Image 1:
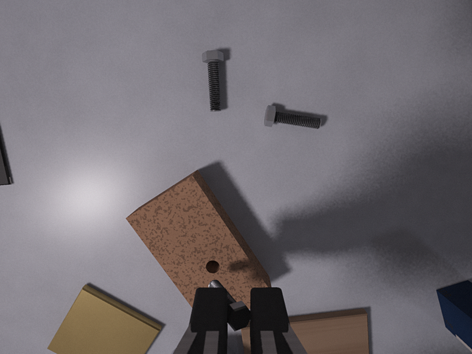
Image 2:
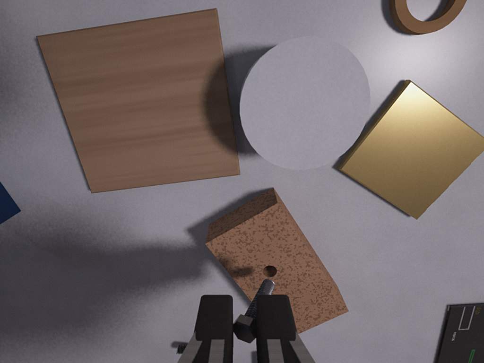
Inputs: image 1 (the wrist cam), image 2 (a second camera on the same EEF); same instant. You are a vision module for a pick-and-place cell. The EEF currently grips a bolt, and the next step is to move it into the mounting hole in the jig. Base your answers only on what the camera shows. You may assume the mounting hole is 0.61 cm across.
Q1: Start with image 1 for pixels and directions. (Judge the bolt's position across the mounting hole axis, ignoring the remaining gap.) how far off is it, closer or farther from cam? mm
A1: farther, 2.2 mm
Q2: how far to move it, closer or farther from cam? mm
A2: closer, 2.2 mm
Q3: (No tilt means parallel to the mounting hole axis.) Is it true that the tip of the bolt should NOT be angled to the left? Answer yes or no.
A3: yes
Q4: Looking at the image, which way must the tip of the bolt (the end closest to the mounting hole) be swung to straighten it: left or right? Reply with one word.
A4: right
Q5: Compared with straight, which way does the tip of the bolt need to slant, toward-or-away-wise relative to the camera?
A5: Toward the camera
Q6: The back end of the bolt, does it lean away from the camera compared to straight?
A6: No
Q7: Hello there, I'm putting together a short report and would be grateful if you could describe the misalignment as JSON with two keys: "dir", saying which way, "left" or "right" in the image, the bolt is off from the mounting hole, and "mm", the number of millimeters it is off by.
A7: {"dir": "right", "mm": 1.6}
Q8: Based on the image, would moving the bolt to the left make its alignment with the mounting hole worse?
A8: No
